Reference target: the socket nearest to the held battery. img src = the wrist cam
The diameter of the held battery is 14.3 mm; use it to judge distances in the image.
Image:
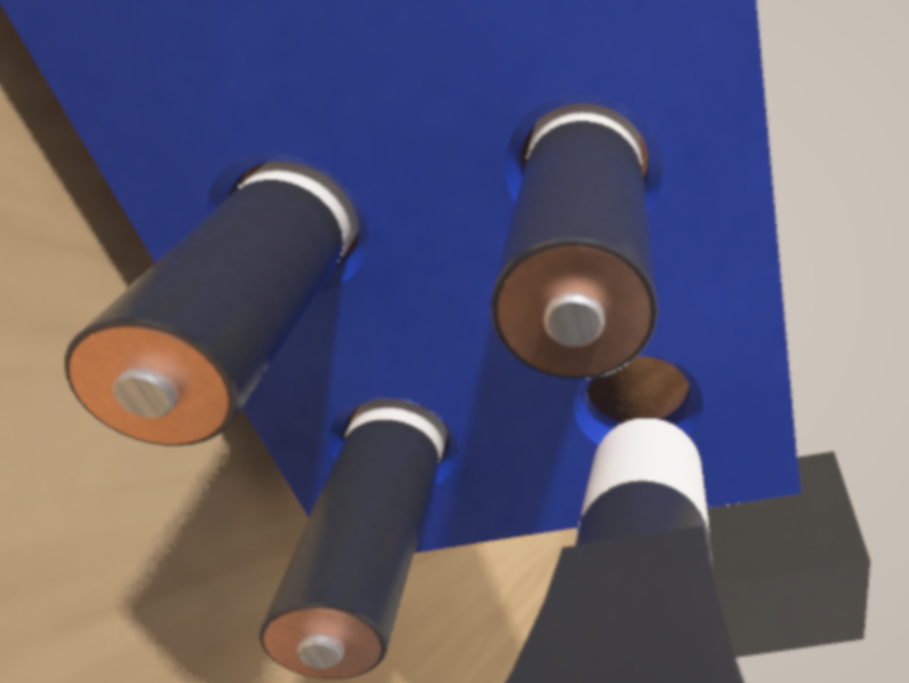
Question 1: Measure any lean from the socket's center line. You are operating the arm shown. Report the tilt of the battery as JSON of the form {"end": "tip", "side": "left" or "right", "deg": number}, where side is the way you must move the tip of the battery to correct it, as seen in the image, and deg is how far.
{"end": "tip", "side": "left", "deg": 3}
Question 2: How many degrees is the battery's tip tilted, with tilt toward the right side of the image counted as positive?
3°
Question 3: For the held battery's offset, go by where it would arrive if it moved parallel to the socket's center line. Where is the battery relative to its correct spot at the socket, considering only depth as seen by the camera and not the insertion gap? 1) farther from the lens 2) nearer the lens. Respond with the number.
2
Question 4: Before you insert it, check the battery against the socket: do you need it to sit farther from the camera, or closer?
Farther
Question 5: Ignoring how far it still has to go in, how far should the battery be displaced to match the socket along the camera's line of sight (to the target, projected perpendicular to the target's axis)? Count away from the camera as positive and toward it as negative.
+0.7 mm
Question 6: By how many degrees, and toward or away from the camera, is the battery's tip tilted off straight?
21 degrees, away from the camera.
